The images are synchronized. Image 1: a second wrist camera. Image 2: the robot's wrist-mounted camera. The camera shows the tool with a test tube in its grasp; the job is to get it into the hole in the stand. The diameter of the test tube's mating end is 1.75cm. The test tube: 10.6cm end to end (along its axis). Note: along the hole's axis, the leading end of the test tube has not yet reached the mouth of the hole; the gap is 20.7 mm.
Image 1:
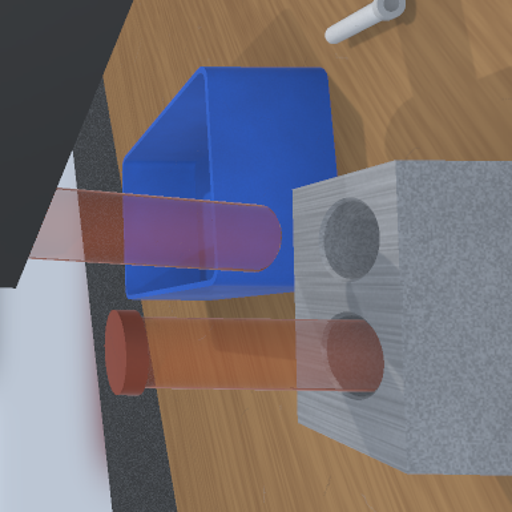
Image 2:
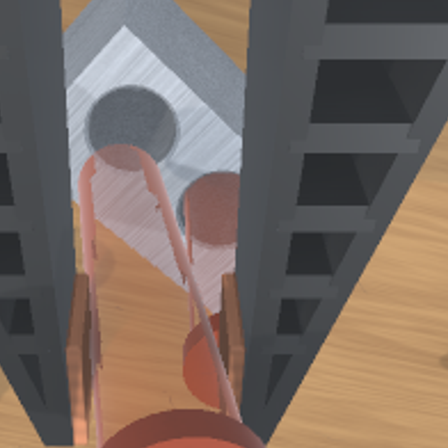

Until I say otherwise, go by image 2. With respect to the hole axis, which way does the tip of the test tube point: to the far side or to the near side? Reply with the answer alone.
far side
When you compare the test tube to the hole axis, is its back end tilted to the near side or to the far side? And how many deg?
9.7 degrees to the near side
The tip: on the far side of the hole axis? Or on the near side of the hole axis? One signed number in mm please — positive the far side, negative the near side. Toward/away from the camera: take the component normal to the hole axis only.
1.9
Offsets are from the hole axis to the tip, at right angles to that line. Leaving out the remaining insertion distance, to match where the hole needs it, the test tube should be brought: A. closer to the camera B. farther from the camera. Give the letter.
A
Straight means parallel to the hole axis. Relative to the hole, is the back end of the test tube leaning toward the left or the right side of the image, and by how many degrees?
Toward the right side, 5.0 degrees
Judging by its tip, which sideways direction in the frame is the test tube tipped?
Left
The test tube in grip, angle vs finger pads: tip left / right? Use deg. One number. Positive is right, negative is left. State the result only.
-5.7
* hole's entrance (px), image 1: (346, 240)
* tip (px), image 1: (258, 238)
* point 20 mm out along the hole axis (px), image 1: (267, 239)
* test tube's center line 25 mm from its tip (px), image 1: (170, 232)
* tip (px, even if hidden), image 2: (120, 184)
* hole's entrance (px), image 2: (131, 132)
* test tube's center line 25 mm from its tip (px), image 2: (129, 230)
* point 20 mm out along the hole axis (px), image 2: (130, 175)
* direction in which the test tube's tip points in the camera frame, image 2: [-0.10, -0.55, 0.83]
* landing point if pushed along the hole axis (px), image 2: (122, 140)
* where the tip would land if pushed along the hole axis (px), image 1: (338, 239)
